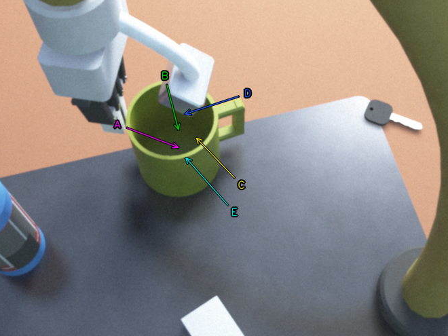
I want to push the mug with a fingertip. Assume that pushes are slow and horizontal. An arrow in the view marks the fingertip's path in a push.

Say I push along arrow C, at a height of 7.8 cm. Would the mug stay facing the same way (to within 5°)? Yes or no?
Yes
